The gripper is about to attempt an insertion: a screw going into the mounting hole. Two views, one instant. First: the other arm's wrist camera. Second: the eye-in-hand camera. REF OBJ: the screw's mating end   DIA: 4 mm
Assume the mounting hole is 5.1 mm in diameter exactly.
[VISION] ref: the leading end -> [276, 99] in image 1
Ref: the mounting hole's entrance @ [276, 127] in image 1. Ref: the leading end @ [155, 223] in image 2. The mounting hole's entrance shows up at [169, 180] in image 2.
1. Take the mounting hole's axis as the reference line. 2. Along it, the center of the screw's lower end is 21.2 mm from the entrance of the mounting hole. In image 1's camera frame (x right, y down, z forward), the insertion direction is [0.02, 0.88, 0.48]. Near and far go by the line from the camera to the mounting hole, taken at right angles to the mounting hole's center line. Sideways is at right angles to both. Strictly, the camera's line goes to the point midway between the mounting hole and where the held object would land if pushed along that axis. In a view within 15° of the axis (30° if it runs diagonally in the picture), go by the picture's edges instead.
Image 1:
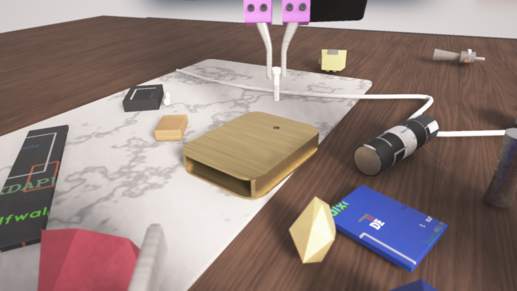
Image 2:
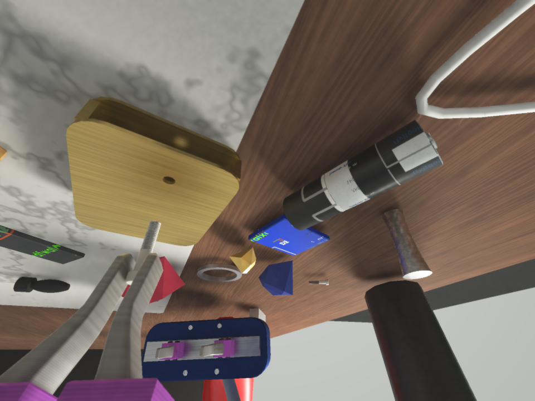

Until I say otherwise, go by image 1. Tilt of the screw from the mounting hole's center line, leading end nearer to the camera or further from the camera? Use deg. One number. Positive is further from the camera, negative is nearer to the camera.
0
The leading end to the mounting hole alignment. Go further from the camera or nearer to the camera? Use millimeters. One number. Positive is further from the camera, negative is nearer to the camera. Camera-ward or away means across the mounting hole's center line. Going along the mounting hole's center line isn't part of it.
0.0
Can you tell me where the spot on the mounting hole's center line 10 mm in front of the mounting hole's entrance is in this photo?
[276, 114]
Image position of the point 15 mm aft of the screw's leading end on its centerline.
[276, 78]
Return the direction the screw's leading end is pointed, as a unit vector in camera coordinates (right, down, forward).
[0.02, 0.88, 0.48]
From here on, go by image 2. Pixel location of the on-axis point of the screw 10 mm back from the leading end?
[147, 247]
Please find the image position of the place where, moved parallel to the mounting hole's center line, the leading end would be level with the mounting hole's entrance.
[169, 180]
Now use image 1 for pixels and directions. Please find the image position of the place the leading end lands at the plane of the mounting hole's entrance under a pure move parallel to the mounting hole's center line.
[276, 127]
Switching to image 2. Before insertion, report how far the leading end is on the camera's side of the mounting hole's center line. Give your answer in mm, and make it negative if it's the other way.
0.0
